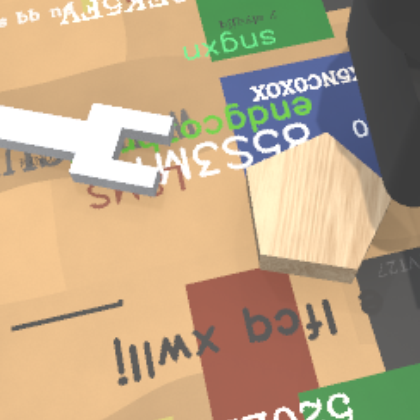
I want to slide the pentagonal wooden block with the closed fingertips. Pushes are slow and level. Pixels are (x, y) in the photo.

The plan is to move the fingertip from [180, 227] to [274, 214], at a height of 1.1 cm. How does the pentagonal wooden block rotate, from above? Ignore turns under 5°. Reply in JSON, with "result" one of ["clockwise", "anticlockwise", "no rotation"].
{"result": "no rotation"}

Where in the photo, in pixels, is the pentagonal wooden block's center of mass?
[315, 210]
